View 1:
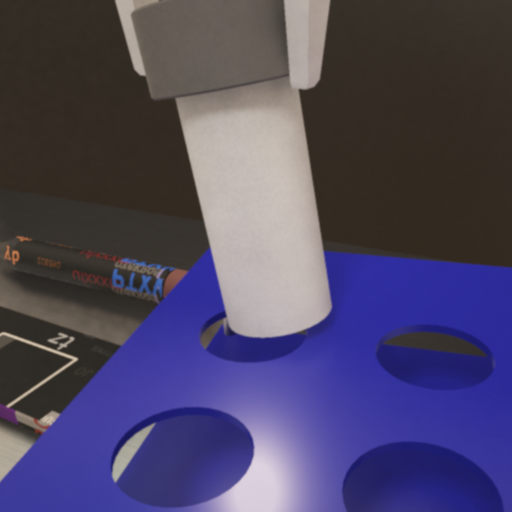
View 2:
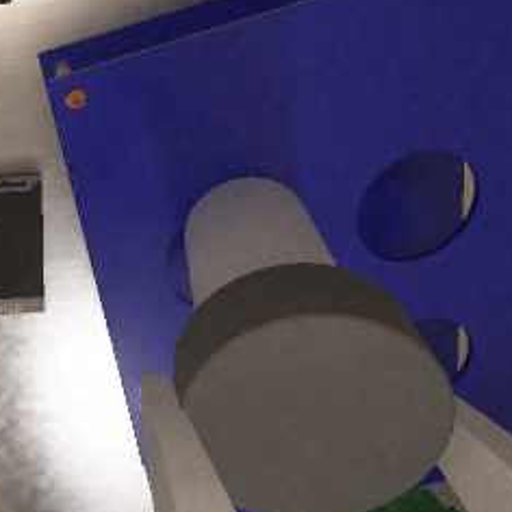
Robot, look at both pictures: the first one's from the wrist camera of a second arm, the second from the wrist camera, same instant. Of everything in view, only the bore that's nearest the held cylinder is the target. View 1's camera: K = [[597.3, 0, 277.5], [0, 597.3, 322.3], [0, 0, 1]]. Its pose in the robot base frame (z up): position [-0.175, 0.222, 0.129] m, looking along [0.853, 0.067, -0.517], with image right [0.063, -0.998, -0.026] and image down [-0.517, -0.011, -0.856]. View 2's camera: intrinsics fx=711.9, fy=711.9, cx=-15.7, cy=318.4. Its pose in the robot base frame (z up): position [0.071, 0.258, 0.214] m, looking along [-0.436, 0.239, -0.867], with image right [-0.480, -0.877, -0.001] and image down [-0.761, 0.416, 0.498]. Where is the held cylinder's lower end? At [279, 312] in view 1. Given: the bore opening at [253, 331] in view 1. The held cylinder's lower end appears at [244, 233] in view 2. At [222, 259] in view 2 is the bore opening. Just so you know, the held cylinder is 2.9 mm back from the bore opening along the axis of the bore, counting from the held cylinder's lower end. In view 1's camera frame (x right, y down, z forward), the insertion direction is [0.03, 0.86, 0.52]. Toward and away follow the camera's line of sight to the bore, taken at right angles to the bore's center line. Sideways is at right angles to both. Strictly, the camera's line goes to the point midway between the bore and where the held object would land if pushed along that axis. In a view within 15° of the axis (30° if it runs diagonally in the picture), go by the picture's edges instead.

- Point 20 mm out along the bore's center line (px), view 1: [249, 268]
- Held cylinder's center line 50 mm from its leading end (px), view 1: [245, 137]
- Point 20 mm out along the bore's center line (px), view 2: [245, 294]
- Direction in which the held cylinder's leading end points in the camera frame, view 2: [0.18, -0.48, 0.86]
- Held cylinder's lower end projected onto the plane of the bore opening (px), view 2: [241, 229]
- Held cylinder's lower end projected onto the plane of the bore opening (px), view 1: [280, 321]
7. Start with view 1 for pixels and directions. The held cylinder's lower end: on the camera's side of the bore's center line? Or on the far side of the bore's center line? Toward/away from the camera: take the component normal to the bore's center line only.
Far side
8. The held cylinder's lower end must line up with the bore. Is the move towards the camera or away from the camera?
Towards
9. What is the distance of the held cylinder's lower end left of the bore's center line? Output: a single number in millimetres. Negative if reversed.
-7.9
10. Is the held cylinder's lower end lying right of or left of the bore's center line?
Right
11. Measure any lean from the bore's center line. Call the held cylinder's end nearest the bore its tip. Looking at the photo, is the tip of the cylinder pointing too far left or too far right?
It's pointing too far right.
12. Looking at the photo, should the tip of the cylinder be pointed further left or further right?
It should be pointed further left.
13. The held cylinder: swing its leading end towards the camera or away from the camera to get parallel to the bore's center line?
Away
